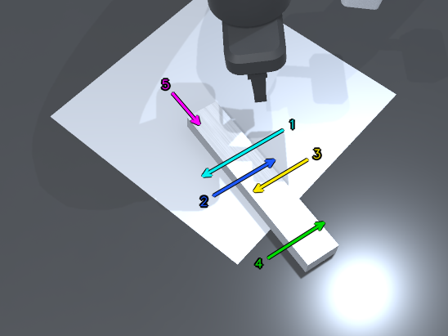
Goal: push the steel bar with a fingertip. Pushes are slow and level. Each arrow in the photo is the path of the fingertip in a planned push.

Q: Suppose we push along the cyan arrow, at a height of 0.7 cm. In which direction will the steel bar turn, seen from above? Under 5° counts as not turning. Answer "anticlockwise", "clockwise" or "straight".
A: anticlockwise
